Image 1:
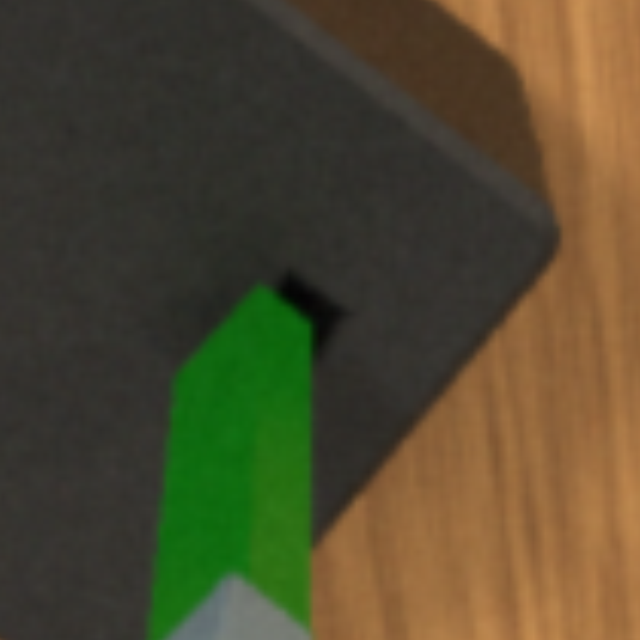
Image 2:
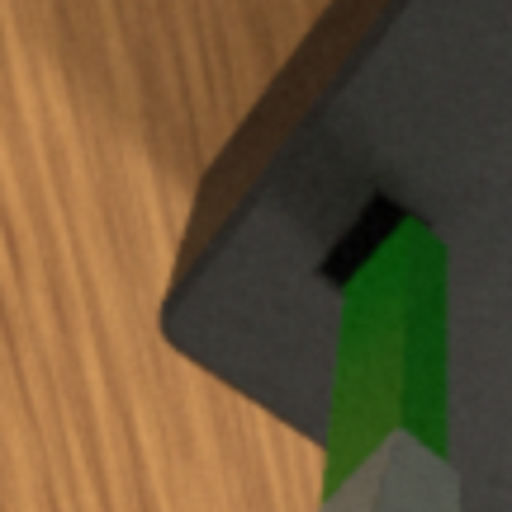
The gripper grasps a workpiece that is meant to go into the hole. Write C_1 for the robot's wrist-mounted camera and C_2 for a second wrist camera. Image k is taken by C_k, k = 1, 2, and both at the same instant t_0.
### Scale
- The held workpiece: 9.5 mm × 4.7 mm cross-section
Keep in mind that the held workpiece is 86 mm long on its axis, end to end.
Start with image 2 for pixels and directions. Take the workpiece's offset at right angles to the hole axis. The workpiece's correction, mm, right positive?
-3 mm
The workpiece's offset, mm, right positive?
3 mm
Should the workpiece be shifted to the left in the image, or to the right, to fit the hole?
It should be shifted to the left.
